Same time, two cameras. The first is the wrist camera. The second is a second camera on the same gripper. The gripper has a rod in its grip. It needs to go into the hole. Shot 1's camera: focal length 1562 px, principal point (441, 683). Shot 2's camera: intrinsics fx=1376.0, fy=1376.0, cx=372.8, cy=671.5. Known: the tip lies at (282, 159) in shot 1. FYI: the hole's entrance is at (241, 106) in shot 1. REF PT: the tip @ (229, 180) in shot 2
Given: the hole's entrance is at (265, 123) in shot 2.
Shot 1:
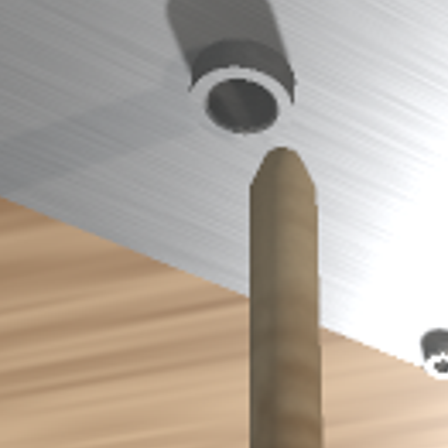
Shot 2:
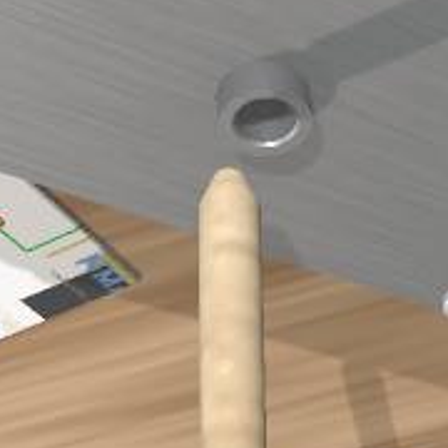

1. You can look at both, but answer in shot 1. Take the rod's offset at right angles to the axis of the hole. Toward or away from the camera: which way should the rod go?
Away from the camera
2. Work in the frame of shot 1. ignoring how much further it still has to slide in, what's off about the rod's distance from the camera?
it's too close
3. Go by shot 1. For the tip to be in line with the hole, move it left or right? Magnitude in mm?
left, 4.4 mm
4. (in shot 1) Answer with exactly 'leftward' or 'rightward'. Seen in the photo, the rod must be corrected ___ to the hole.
leftward
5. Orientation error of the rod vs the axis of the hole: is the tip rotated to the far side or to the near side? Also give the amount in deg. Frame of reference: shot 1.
near side, 1.5 degrees
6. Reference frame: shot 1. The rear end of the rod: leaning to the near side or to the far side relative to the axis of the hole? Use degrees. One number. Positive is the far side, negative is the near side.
+1.5
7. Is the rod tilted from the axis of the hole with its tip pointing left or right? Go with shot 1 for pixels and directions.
left
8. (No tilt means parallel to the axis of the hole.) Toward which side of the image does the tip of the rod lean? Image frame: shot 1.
Left
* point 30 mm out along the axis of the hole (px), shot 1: (220, 358)
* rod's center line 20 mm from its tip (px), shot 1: (284, 334)
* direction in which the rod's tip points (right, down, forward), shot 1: [-0.05, -0.93, 0.38]
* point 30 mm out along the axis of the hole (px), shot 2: (290, 360)
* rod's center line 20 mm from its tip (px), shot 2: (231, 336)
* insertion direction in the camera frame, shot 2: [-0.11, -0.93, 0.34]
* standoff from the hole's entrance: 6.9 mm
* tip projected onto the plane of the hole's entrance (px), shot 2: (224, 128)
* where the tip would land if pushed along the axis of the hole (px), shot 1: (286, 105)
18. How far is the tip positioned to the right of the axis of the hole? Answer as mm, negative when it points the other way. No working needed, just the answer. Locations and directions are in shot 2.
-4.4
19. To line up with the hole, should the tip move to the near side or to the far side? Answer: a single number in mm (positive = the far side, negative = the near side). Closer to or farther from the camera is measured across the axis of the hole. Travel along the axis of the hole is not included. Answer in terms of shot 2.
-0.3
